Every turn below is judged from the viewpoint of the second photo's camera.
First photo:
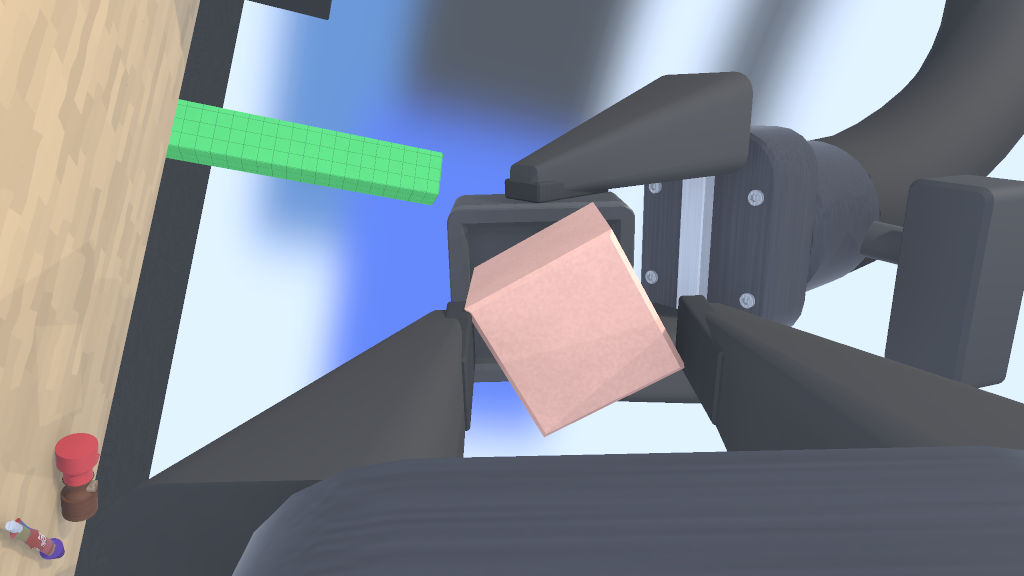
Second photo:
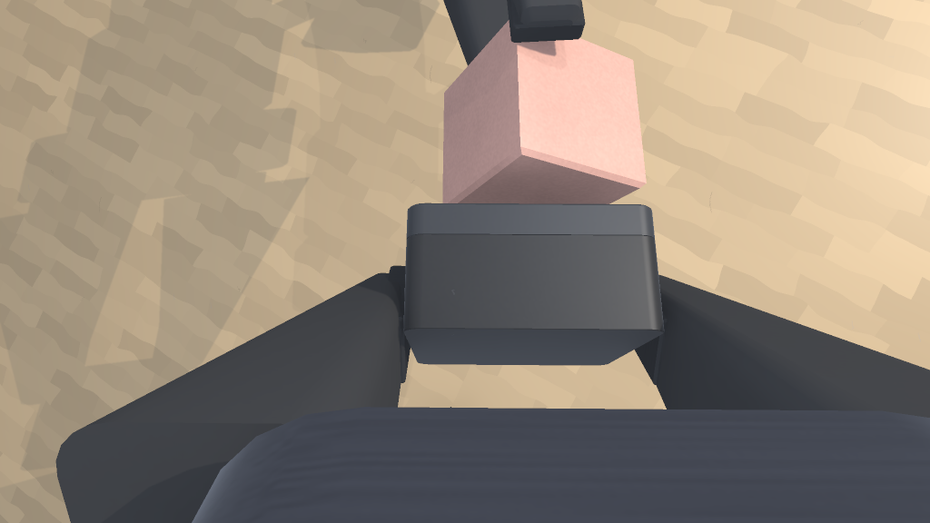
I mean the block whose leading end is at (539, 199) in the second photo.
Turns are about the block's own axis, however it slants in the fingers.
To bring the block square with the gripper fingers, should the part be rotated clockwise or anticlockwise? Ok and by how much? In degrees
28 degrees anticlockwise
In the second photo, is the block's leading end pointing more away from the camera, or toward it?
toward
